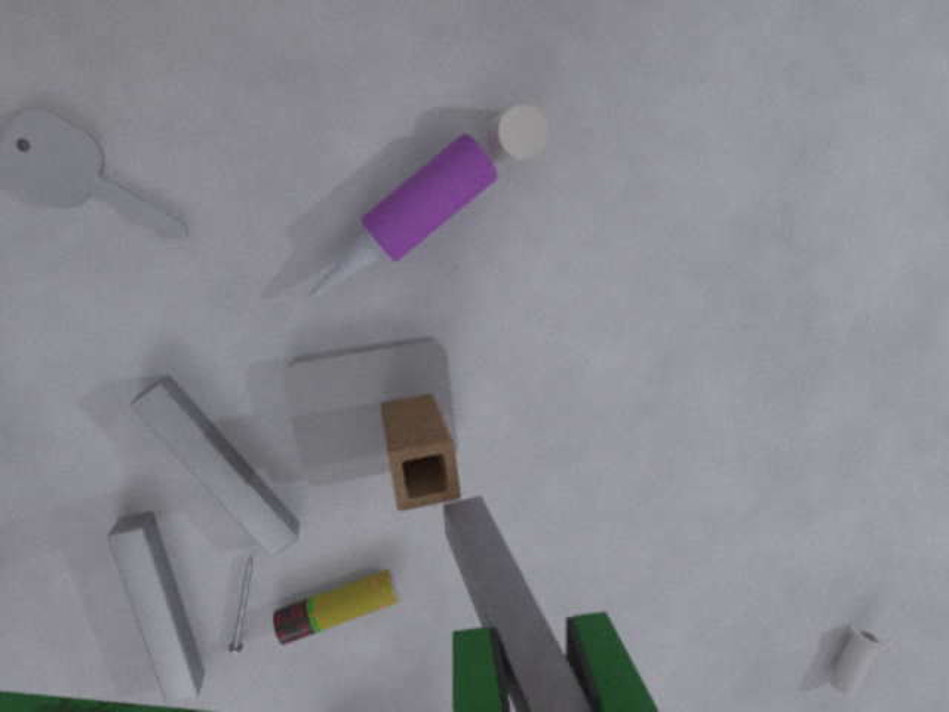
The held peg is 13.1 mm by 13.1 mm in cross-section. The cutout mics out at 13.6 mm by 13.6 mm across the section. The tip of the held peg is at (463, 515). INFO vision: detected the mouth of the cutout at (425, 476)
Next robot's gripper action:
Tilt the held peg's tail end 4° left and 10° toward the camera, pivoting on its tip. Move the held peg 7.7 mm left and 15.1 mm toward the camera. Then slide it straight in.
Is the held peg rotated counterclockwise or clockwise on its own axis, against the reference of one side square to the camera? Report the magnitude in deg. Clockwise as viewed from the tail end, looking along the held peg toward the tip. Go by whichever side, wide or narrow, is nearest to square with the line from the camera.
clockwise, 16°
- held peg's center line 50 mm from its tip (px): (520, 639)
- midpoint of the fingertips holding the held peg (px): (531, 642)
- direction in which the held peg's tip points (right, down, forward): [-0.30, -0.39, 0.87]
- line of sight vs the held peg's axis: 42°
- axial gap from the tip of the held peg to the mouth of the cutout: 4.4 mm
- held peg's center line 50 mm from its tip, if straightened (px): (500, 618)
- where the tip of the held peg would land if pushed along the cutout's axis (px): (460, 508)
